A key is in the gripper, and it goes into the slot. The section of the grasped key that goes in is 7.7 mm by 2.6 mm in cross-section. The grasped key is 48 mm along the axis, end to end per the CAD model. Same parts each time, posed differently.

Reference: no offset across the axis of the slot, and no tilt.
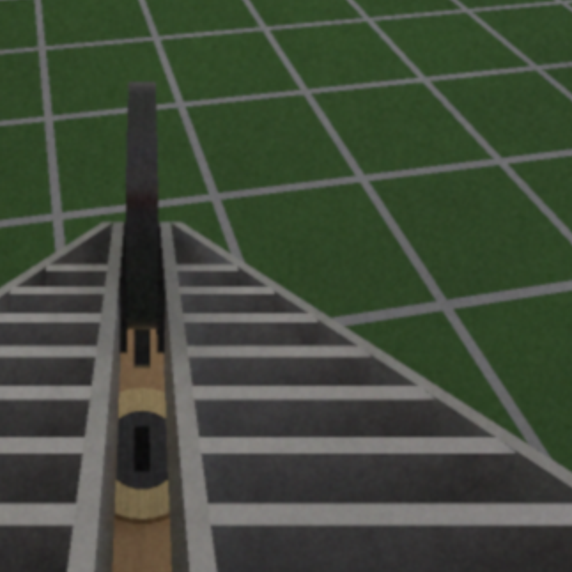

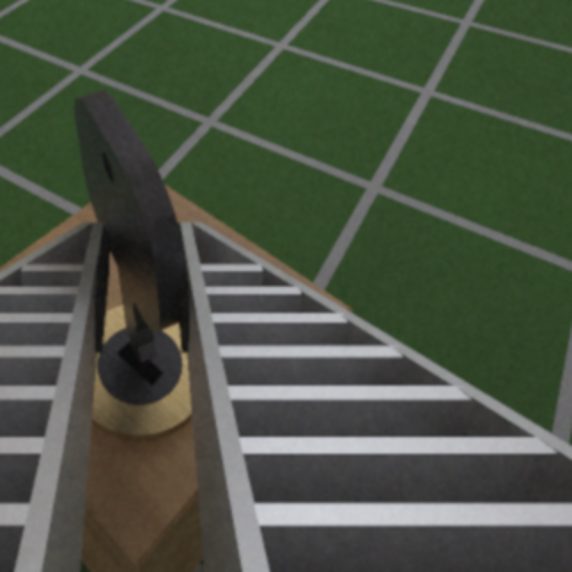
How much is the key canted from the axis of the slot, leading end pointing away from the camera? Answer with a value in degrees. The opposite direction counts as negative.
+2
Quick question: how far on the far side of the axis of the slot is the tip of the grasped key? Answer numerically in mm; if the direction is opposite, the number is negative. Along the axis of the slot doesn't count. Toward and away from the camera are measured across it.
+1.4
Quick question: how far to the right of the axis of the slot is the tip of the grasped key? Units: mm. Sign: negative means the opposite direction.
+0.7
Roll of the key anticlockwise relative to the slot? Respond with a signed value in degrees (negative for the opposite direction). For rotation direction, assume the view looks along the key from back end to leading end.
-22
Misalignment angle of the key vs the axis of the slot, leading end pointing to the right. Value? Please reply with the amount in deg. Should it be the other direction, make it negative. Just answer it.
+3
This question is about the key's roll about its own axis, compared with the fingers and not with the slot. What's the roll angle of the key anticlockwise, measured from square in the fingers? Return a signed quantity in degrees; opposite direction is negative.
+24
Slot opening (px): (139, 363)

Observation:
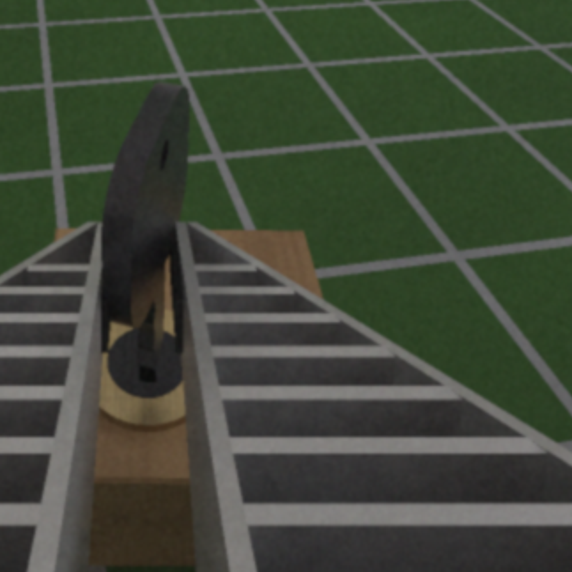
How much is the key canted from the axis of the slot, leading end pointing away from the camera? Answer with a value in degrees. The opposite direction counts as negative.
+3
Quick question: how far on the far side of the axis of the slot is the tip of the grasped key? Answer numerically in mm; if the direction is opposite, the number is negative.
-4.5
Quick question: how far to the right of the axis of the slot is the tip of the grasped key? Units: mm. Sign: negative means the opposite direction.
+0.3
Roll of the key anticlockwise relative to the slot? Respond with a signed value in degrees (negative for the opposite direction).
-17
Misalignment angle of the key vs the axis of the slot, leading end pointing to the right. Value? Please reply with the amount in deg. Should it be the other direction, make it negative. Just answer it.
+1
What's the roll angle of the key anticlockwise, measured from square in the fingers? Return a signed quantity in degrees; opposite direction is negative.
-17
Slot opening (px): (147, 360)

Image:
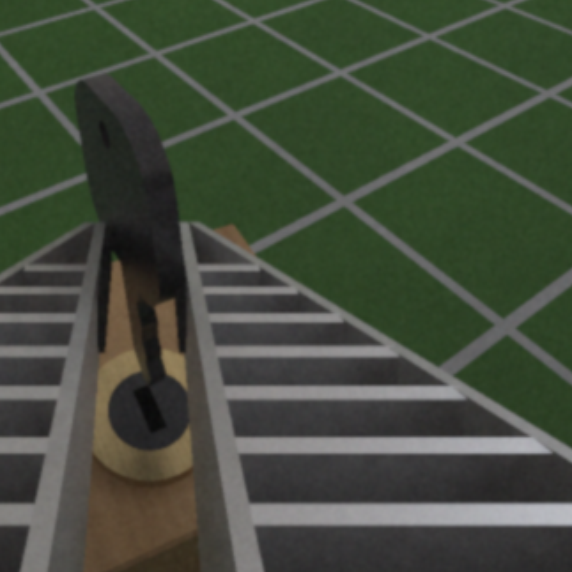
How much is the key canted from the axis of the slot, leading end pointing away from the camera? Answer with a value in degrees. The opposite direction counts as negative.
-8
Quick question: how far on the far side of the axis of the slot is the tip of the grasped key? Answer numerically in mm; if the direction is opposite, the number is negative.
-1.7
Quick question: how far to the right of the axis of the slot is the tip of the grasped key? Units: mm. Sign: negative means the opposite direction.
+0.7
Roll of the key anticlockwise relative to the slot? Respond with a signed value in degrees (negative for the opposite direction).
+2
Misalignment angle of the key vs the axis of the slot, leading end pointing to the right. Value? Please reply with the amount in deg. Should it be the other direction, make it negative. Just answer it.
+5
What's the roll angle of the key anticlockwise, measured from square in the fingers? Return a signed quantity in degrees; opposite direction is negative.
+23
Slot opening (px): (149, 408)

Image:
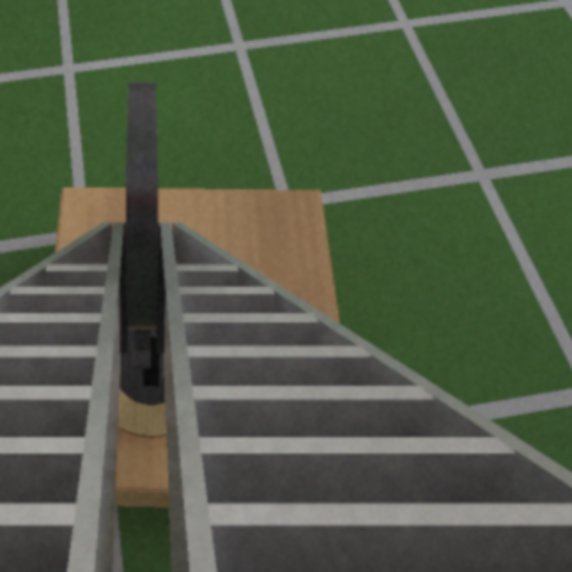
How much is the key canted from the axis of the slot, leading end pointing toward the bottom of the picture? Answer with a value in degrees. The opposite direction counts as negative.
+20
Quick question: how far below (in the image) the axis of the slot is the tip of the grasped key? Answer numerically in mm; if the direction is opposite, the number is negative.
+2.4
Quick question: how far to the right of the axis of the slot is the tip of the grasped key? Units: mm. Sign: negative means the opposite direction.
-1.3
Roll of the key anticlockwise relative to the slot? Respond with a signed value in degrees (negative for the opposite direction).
+2
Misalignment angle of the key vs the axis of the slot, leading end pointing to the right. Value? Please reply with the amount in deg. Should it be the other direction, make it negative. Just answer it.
-2
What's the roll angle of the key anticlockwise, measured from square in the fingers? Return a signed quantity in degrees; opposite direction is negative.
0
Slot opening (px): (151, 361)

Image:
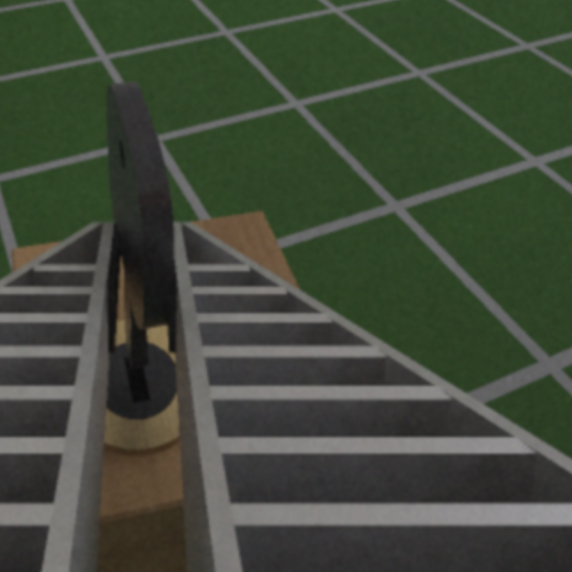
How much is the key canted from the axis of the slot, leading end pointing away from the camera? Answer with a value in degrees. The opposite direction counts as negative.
0
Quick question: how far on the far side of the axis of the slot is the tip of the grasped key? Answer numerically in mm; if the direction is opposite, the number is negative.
0.0
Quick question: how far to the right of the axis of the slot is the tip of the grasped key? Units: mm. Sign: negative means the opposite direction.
+0.1
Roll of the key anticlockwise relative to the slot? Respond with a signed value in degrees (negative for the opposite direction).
0
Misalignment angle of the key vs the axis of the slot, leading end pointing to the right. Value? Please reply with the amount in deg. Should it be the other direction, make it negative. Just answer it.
0
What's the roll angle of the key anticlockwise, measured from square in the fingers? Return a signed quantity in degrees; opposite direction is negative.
+11
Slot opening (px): (137, 378)

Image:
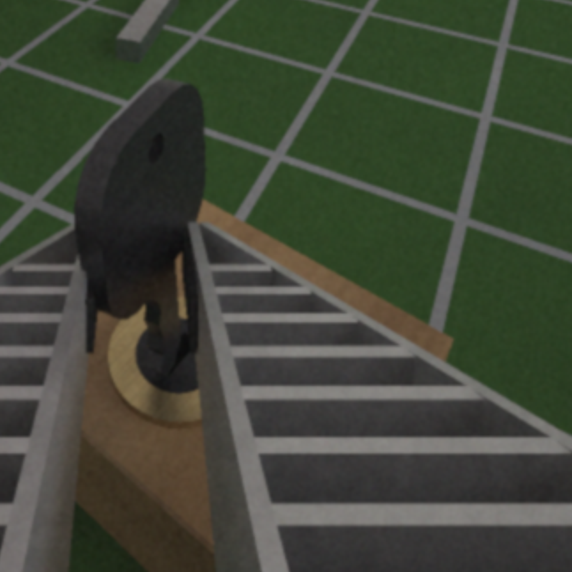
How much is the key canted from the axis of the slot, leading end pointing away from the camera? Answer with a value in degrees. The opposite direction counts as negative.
-3
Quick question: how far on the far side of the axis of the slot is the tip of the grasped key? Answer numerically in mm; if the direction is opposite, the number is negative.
-3.6
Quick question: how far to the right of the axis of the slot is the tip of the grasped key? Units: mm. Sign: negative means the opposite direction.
-2.1
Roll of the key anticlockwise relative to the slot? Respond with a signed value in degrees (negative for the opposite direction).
+10
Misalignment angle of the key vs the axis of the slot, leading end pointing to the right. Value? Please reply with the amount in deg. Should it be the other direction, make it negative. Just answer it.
+4
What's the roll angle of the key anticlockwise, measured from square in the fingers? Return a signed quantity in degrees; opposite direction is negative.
-30
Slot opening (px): (176, 353)

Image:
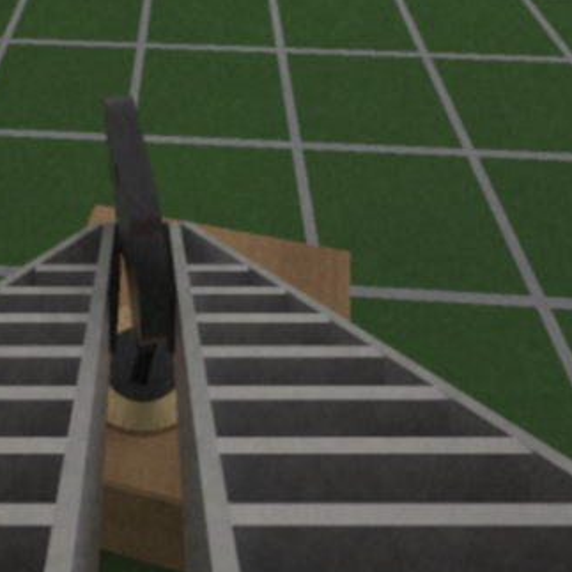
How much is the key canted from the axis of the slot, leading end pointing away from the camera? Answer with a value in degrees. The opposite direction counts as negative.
+6
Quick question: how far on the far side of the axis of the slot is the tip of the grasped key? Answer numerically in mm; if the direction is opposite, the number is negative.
0.0
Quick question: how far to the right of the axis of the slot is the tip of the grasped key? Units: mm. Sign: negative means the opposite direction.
-0.1
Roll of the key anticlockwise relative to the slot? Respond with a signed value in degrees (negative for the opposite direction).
+24
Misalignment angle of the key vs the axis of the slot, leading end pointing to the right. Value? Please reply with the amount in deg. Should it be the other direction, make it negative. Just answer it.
+1
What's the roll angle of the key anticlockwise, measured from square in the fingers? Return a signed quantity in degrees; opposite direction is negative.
+10
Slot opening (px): (143, 361)
